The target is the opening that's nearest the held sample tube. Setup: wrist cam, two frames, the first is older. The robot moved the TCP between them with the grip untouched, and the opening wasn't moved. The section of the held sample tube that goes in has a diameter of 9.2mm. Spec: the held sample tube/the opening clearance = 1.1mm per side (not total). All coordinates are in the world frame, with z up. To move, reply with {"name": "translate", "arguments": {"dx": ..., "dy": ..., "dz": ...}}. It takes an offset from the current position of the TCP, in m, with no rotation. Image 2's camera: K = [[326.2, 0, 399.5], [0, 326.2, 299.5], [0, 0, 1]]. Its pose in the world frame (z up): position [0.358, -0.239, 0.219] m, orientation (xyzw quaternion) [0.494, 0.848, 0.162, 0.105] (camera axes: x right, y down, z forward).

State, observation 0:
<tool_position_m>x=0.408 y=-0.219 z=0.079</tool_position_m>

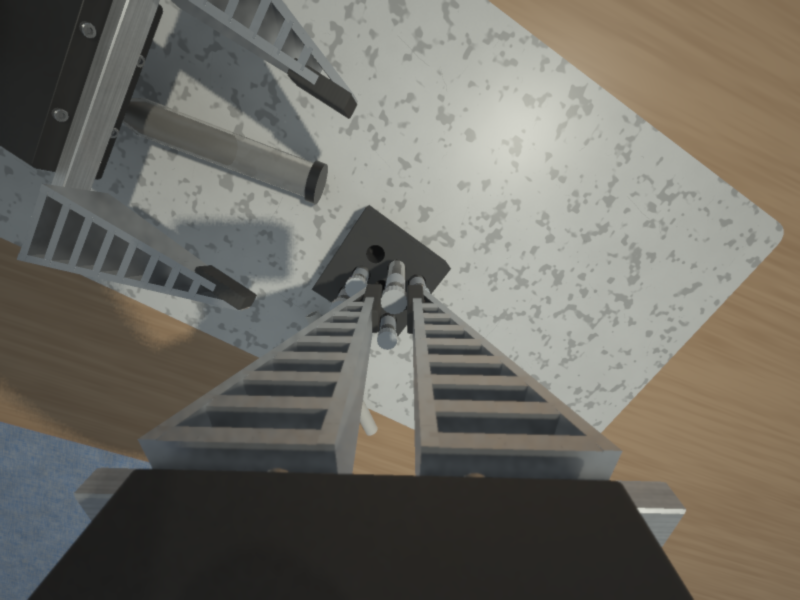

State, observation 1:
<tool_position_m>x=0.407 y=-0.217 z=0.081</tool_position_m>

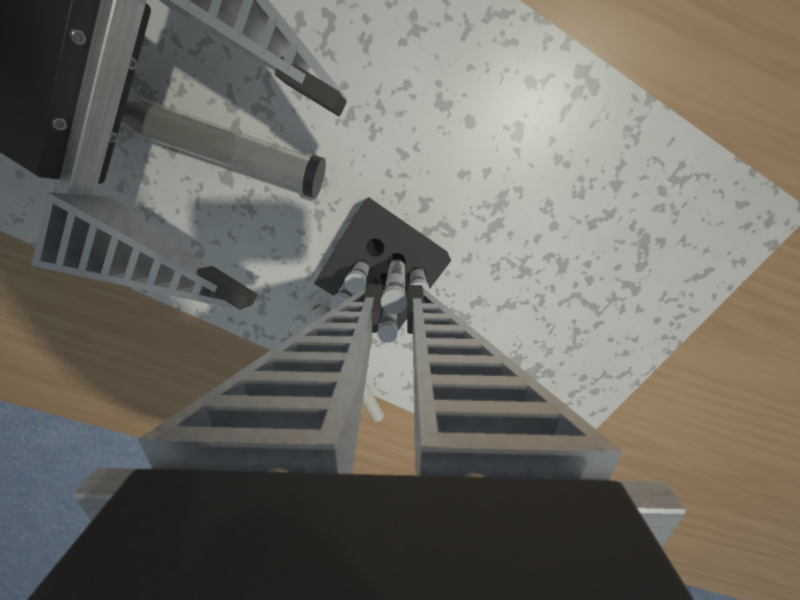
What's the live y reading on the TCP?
-0.217 m
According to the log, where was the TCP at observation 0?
x=0.408 y=-0.219 z=0.079
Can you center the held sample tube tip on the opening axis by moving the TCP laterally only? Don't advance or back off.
{"name": "translate", "arguments": {"dx": 0.000, "dy": -0.001, "dz": 0.000}}
